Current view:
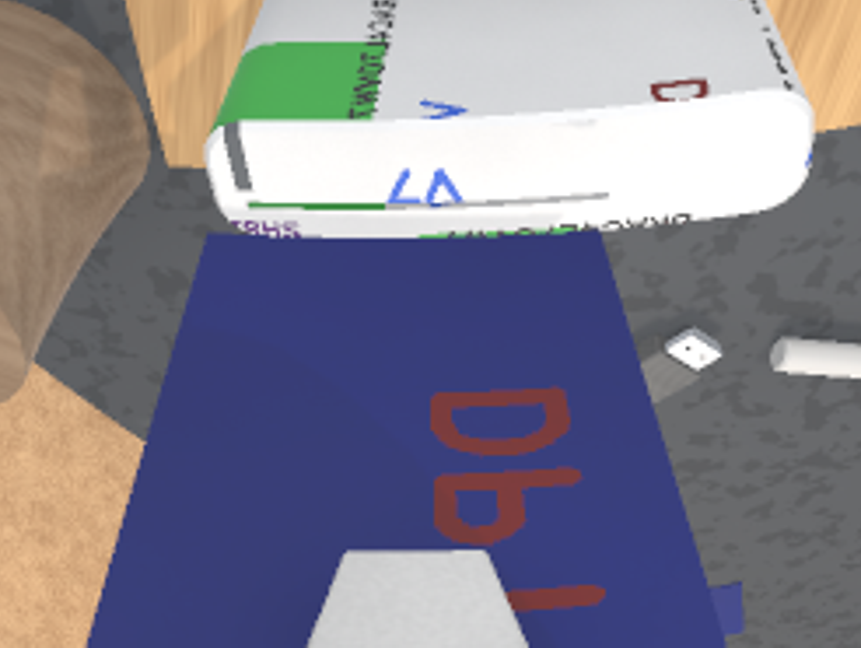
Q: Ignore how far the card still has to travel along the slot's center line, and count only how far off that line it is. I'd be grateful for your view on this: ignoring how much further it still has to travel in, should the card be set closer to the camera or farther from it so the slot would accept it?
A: farther
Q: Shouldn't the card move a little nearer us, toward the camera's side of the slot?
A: No
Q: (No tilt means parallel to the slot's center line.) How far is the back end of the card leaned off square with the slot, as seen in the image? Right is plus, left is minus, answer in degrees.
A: 4°
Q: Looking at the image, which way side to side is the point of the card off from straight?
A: Left
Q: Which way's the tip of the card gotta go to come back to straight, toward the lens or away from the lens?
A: Toward
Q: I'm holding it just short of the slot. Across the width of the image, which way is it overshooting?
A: To the left.
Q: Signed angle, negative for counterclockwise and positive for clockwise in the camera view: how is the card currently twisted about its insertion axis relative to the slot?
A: 5°
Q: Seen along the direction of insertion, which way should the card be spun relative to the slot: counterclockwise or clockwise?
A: It should be spun counterclockwise.
